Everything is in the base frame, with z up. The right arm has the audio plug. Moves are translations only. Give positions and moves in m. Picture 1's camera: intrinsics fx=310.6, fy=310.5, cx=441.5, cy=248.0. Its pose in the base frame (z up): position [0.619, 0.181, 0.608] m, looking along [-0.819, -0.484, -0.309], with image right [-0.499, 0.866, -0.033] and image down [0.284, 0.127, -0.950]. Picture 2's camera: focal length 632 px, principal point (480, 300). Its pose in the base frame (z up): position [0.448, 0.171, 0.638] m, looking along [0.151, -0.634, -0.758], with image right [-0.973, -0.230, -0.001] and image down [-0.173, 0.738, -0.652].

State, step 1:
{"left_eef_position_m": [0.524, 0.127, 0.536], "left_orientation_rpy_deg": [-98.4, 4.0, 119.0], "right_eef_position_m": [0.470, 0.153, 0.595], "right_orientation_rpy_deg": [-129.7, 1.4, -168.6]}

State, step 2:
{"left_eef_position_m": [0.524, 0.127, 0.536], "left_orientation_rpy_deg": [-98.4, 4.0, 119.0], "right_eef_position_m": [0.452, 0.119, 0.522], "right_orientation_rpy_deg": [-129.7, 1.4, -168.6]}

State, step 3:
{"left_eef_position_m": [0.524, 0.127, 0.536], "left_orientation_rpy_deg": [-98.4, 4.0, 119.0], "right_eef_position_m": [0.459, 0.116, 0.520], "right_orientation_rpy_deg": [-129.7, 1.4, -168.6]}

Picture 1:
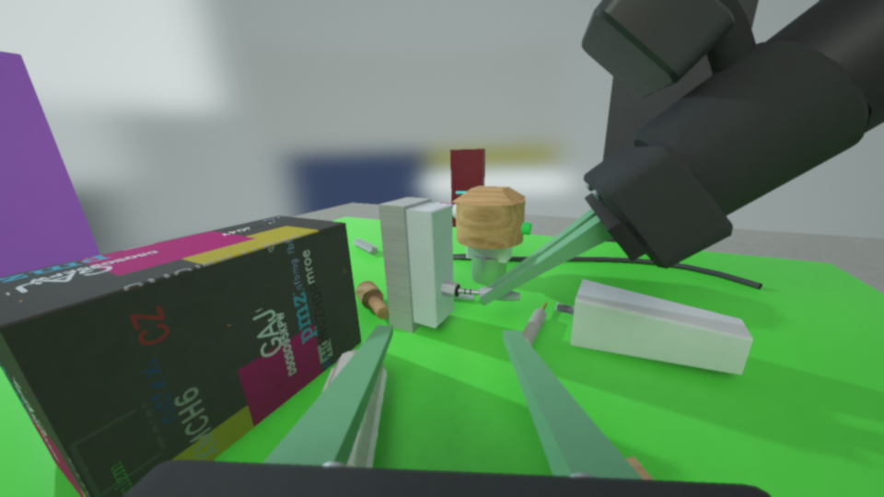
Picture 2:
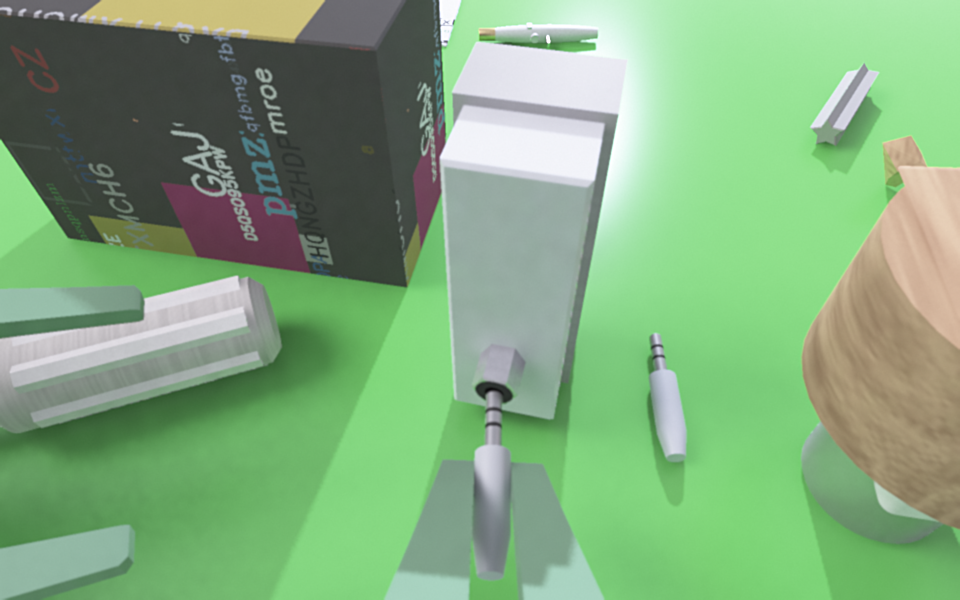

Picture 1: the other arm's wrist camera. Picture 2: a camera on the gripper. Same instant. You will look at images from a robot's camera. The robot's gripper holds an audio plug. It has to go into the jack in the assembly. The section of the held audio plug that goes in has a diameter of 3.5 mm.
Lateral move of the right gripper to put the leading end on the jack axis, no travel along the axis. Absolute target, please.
[0.459, 0.116, 0.520]
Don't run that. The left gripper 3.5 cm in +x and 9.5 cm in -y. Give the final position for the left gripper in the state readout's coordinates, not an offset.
[0.559, 0.032, 0.536]
